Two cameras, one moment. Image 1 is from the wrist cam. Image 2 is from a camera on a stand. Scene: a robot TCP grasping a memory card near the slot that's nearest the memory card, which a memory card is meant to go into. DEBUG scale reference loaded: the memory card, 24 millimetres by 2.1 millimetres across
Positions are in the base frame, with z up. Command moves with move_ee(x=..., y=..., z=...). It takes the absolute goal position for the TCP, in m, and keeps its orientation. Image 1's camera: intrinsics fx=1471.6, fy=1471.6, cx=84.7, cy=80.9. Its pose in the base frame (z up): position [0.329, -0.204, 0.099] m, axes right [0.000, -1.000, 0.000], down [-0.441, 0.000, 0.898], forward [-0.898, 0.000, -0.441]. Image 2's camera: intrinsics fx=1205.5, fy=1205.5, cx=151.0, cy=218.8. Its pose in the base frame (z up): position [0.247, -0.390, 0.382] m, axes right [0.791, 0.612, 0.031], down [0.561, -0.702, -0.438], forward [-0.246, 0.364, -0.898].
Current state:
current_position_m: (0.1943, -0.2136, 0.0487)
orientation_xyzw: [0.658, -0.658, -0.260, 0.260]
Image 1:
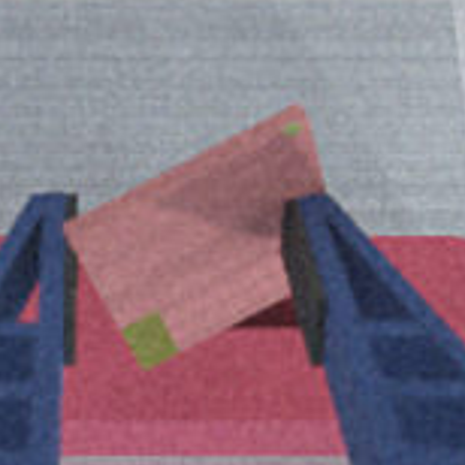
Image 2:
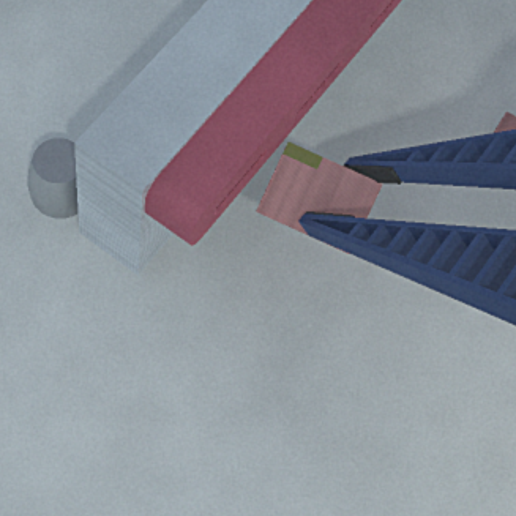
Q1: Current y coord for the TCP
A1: -0.2136
